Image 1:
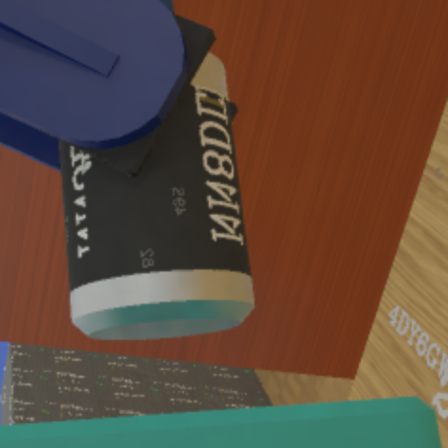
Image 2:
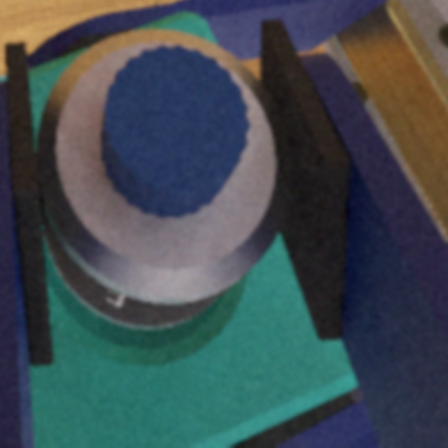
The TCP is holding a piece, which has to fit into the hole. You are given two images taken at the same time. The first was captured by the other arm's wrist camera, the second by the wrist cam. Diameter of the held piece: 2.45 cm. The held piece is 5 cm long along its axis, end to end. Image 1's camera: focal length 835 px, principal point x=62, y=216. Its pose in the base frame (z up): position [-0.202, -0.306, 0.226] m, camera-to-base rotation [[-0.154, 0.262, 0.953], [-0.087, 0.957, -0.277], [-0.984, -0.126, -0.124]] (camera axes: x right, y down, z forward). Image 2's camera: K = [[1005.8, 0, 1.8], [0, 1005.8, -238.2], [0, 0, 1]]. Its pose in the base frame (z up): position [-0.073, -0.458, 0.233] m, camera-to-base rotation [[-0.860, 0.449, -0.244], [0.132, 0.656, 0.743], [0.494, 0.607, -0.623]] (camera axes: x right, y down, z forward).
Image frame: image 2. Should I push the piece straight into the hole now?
Yes. It's lined up and straight, so slide it straight in.
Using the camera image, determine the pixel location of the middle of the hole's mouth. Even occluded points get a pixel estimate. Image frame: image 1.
x=169, y=416
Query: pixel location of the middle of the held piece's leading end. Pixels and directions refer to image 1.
x=163, y=330
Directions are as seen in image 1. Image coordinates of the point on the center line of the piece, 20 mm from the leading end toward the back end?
x=149, y=187
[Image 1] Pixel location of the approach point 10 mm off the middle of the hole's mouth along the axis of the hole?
x=162, y=339
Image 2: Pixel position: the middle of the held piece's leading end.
x=140, y=219
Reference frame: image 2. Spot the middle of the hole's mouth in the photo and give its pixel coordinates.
x=136, y=236
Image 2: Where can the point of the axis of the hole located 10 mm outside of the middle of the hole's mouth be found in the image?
x=141, y=223
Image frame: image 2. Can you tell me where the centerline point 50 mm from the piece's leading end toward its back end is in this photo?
x=176, y=116
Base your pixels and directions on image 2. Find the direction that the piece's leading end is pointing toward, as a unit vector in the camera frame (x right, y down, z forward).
[0.05, 0.55, 0.83]
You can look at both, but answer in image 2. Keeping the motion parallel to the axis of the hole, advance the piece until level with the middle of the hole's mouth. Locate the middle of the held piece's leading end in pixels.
x=134, y=233
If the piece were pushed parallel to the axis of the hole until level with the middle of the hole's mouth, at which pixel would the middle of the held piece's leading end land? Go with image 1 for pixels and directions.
x=172, y=416
